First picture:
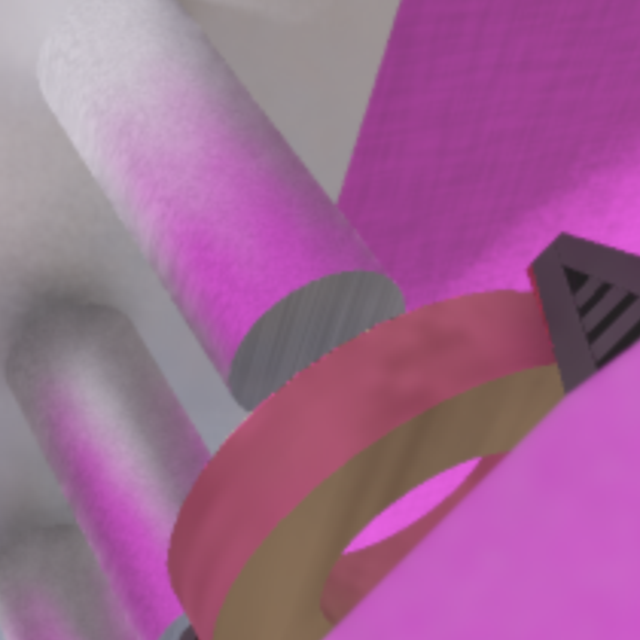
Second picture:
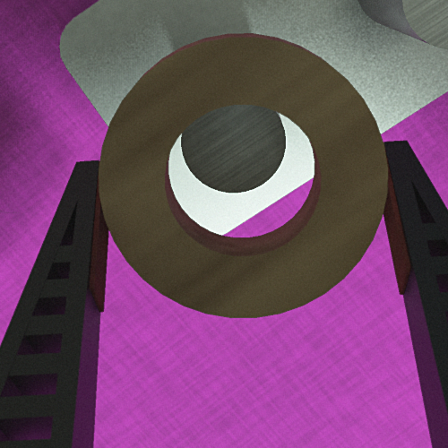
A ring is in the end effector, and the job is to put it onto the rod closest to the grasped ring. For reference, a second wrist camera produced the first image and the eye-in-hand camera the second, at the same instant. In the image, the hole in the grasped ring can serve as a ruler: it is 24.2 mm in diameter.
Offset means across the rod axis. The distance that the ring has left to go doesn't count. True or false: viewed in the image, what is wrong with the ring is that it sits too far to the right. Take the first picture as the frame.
False
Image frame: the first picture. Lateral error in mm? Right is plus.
-1.3 mm
